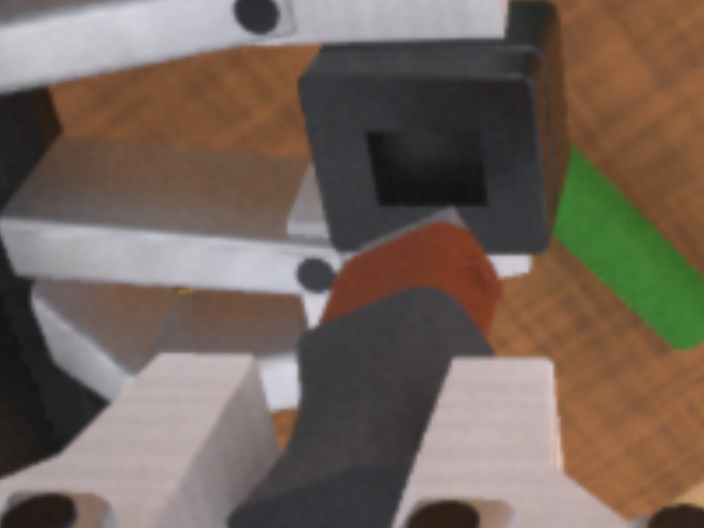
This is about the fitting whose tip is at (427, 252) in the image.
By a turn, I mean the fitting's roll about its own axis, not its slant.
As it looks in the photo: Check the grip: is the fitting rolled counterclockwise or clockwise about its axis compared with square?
counterclockwise
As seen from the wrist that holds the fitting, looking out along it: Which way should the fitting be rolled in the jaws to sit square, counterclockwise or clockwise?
clockwise
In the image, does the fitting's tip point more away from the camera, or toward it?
away
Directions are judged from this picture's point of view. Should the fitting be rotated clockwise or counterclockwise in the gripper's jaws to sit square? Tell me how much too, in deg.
clockwise, 24 deg
